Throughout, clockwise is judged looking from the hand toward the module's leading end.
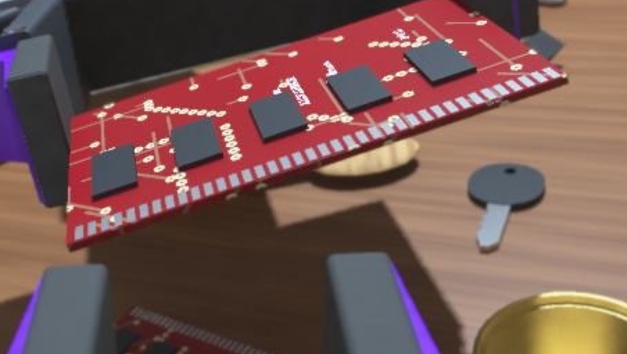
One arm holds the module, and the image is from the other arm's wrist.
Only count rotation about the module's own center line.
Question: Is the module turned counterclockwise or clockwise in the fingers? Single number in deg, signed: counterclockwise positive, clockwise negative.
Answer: -6

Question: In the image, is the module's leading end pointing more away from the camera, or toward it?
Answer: Toward
